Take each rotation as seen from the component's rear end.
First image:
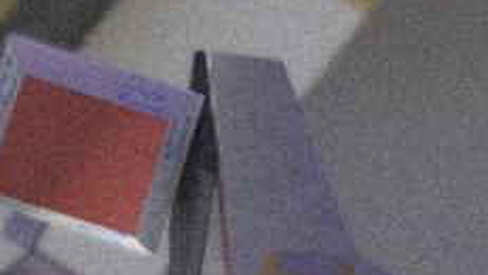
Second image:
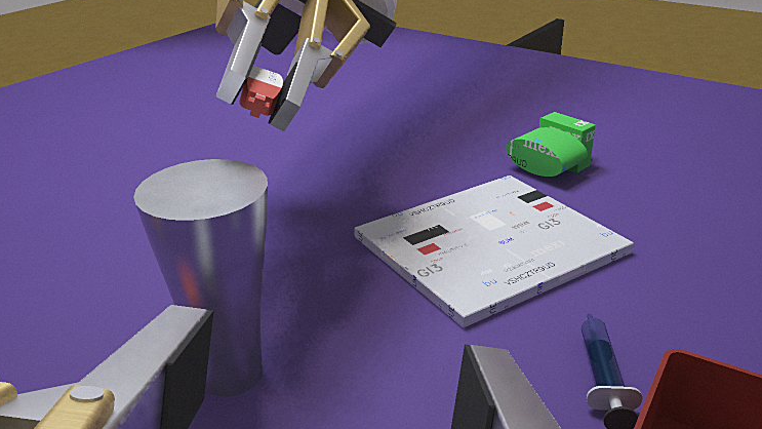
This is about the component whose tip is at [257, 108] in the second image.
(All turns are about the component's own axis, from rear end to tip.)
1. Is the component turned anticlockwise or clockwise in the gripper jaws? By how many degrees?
clockwise, 10 degrees

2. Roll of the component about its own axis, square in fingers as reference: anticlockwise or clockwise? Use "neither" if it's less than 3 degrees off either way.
clockwise
